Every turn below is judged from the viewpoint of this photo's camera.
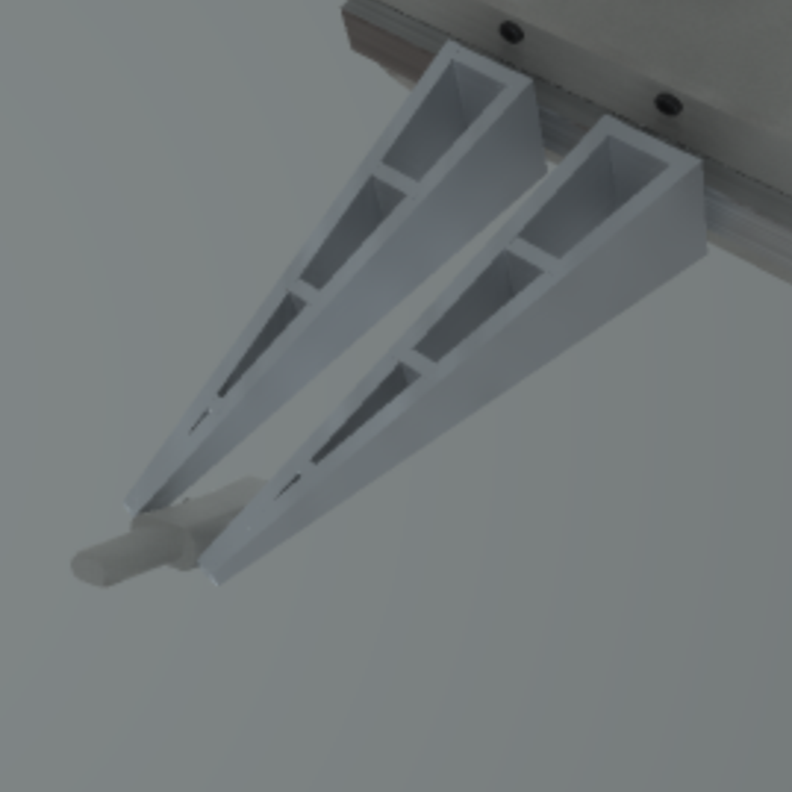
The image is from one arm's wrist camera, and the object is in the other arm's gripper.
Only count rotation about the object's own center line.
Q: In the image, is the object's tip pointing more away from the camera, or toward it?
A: Toward
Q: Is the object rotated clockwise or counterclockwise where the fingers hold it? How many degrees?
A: 20.7 deg counterclockwise
